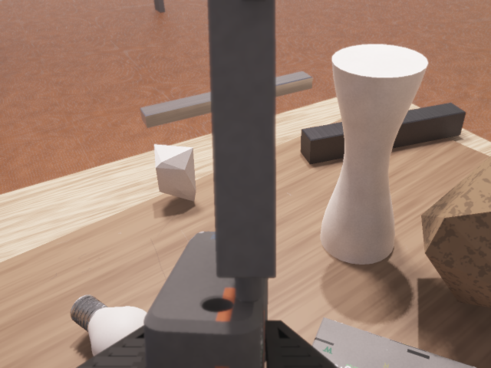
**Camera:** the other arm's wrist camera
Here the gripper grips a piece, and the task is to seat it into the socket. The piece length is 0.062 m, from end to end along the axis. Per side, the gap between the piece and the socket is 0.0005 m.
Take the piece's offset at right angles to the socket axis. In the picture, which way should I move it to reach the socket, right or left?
left
